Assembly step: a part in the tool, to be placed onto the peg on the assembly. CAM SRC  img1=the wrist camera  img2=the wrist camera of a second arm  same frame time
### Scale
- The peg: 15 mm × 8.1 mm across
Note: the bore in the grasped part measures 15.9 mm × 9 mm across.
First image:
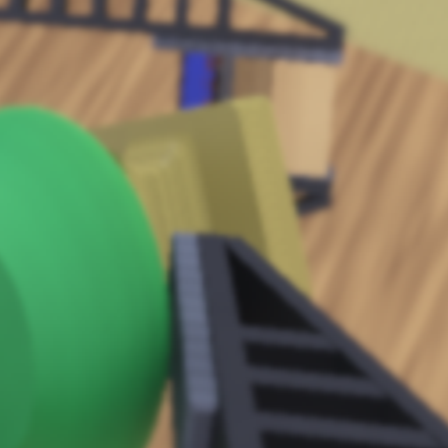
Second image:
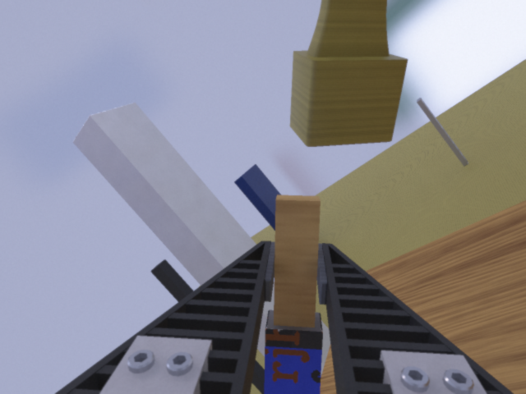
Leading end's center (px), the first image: [216, 211]
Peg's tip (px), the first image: [300, 118]
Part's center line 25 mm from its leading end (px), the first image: [169, 236]
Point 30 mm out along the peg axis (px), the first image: [341, 132]
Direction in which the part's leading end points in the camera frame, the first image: [0.39, 0.02, 0.92]
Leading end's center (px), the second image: [338, 133]
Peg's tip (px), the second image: [298, 197]
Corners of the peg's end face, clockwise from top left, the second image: [277, 194], [319, 196], [320, 201], [275, 199]
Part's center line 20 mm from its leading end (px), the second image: [347, 61]
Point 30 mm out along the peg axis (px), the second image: [300, 108]
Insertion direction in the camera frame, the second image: [-0.01, 0.98, 0.22]
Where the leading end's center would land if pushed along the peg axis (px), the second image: [334, 207]
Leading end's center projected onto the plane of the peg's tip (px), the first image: [200, 191]
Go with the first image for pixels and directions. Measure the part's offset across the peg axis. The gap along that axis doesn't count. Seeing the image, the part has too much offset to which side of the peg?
The left
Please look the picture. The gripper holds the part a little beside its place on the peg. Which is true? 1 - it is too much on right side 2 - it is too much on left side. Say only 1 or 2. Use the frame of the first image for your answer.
2
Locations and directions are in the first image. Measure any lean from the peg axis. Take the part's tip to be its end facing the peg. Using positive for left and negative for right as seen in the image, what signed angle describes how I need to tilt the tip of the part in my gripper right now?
17°
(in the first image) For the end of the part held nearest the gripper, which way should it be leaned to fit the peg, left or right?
right
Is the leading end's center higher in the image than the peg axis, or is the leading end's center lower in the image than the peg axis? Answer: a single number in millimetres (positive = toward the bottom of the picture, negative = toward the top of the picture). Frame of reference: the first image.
10.0
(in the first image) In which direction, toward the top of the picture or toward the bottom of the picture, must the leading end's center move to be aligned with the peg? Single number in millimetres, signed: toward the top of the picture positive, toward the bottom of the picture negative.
10.0
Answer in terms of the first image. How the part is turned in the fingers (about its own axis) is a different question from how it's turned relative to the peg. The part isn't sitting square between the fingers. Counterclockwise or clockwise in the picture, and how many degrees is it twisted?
Counterclockwise, 17°
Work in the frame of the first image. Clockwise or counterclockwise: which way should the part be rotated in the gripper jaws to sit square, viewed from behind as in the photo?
Clockwise
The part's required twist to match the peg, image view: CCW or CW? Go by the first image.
CW
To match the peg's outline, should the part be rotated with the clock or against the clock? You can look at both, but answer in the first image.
with
